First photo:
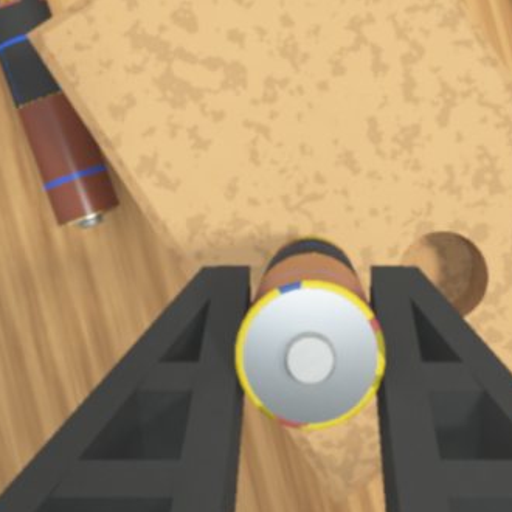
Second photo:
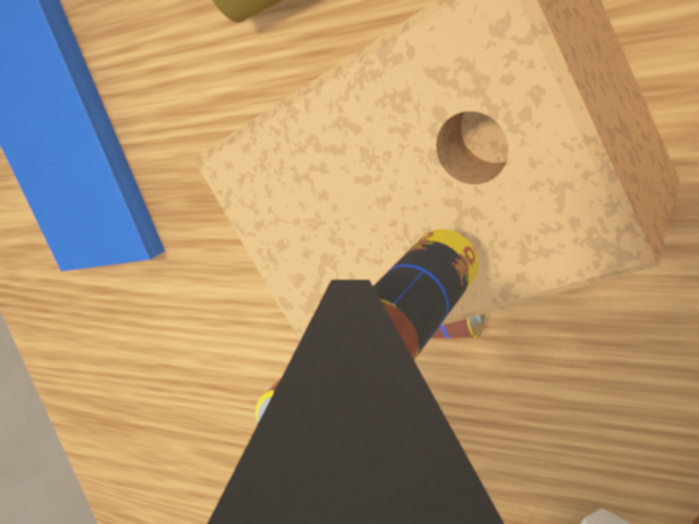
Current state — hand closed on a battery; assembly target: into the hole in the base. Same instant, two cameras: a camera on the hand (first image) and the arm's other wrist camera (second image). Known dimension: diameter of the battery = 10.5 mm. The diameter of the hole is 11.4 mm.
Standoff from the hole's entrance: 5 mm
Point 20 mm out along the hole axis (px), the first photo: (471, 300)
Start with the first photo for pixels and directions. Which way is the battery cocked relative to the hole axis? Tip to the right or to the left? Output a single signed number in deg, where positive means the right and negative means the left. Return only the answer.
0
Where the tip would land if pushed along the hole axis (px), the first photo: (310, 273)
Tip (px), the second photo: (447, 259)
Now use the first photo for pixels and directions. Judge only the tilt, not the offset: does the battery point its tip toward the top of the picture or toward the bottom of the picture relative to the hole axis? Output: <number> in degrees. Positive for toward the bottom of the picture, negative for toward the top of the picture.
0
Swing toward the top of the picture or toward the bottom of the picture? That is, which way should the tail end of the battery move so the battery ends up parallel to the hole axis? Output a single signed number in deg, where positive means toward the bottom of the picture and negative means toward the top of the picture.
0
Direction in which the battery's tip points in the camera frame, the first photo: [0.00, 0.00, 1.00]
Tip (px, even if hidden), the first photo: (310, 279)
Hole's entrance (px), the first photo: (442, 276)
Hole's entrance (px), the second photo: (471, 148)
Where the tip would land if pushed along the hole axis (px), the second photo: (459, 245)
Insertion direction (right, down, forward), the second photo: [0.47, -0.42, 0.78]
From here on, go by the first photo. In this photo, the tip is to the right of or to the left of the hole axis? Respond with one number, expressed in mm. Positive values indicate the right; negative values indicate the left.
-16
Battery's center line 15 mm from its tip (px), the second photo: (408, 303)
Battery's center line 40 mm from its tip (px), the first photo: (310, 345)
